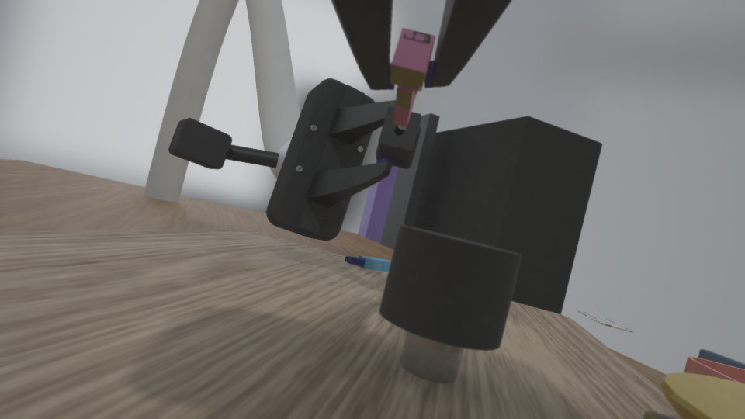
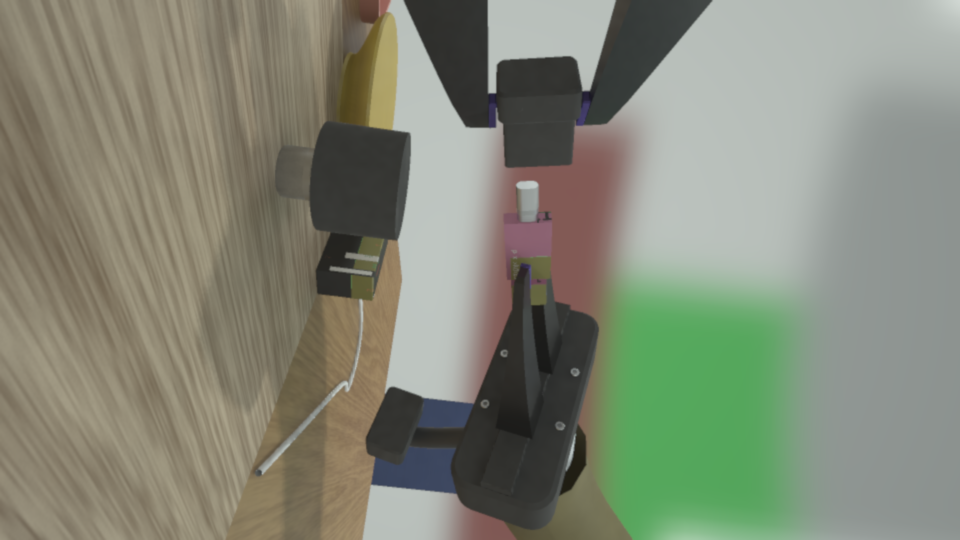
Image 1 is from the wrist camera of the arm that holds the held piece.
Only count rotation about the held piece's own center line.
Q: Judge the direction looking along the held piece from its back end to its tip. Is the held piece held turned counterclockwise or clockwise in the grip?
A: Clockwise
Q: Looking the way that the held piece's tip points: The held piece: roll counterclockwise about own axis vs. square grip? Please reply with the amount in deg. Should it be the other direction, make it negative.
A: -19
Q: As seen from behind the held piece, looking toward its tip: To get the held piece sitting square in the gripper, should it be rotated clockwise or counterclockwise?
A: Counterclockwise
